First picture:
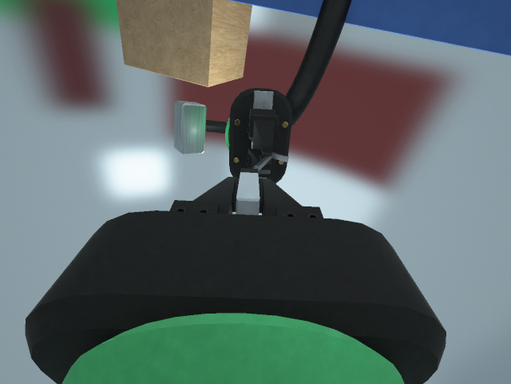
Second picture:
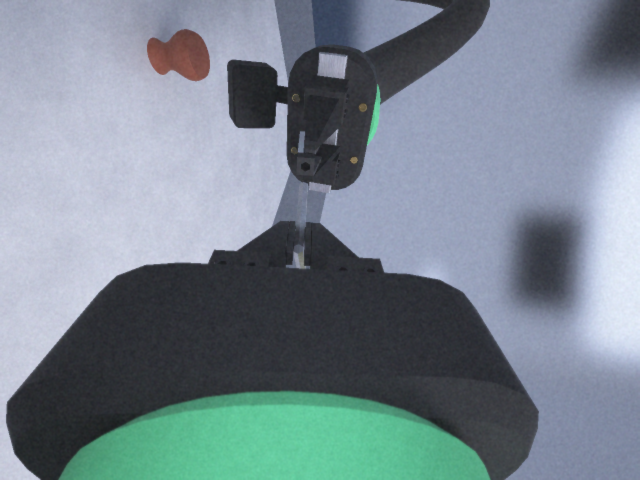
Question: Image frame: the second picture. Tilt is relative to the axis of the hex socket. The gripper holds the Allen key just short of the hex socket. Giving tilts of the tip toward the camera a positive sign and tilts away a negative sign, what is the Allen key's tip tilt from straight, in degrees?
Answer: +18°
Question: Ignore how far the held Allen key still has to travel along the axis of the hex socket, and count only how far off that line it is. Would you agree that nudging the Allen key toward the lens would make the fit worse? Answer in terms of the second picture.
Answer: No
